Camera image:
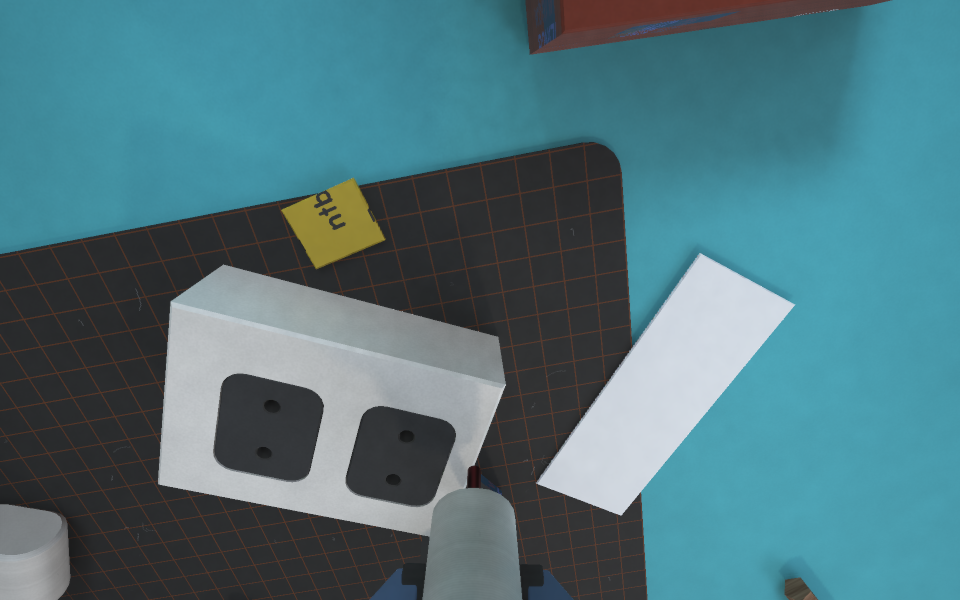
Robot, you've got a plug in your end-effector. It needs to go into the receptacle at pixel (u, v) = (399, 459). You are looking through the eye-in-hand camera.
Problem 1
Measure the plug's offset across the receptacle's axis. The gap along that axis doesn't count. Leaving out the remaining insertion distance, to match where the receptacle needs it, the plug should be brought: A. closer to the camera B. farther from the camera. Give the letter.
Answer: A
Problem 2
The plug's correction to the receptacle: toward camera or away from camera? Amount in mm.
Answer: Toward camera, 7.5 mm.
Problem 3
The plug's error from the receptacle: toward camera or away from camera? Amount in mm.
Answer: Away from camera, 7.5 mm.
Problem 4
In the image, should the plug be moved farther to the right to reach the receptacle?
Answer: No
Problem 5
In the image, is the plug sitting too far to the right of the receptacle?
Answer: Yes
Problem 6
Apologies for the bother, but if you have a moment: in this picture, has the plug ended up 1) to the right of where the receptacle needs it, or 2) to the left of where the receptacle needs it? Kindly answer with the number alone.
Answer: 1
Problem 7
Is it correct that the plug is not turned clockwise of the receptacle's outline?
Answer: Yes
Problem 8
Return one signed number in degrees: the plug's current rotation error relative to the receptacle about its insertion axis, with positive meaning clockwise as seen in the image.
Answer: -16.5
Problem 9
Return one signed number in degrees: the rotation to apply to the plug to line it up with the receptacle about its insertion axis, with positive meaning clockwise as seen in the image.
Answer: 16.5
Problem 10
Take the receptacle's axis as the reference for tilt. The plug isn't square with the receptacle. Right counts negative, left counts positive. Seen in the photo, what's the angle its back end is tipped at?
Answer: 2.1°
